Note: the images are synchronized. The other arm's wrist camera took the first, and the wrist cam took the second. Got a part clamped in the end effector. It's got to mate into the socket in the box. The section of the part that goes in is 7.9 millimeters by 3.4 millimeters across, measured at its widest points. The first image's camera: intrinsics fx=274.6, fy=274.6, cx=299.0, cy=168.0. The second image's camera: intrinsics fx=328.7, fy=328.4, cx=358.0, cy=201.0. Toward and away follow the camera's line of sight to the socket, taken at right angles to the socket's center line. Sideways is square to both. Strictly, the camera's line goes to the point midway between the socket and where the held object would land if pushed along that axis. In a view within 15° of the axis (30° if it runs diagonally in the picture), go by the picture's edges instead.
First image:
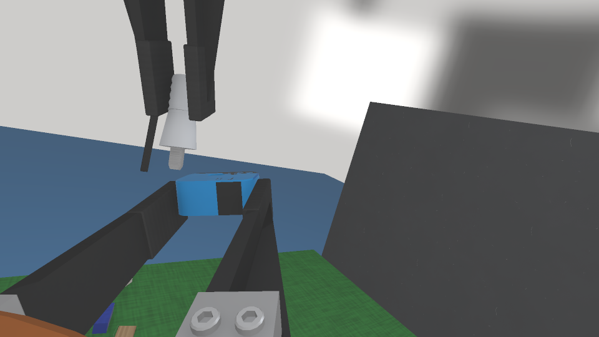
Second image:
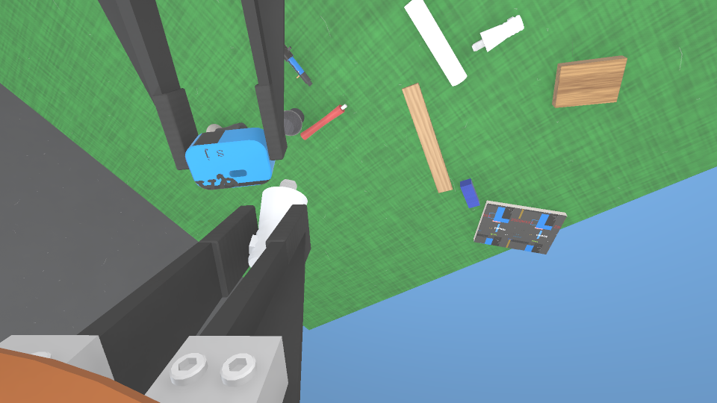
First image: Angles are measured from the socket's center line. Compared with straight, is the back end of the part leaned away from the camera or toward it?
Away from the camera

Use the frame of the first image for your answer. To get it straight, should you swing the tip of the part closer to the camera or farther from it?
farther

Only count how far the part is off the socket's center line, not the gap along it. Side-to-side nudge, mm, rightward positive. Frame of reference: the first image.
19.5 mm

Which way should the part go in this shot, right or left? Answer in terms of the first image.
It should go right.

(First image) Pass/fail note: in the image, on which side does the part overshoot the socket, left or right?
Left

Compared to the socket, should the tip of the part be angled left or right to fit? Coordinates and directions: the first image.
Right.

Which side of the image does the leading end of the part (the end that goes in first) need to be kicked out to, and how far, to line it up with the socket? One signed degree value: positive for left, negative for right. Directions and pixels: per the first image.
-11°

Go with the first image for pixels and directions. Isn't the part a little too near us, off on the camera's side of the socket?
No
